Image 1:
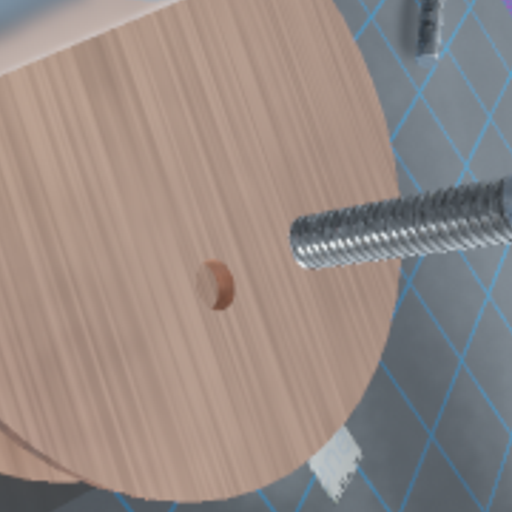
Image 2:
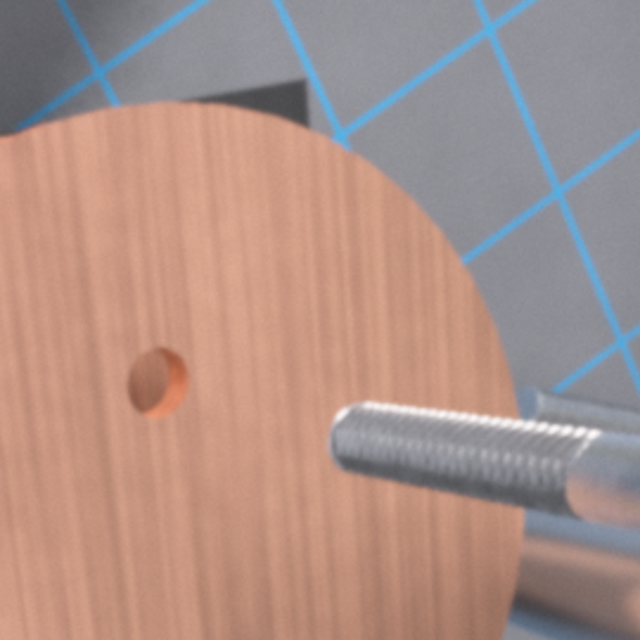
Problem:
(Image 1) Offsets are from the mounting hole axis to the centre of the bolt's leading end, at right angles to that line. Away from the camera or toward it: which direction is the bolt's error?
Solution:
Toward the camera.

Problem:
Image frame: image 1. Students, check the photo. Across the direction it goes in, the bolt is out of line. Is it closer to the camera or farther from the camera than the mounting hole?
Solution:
Closer

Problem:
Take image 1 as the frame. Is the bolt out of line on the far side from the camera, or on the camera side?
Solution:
On the camera side, 7.4 mm.

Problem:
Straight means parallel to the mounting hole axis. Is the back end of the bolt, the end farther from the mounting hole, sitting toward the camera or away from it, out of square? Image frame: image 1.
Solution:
Away from it

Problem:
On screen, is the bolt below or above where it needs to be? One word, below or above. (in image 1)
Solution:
above

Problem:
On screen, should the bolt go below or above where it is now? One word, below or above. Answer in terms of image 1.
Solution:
below
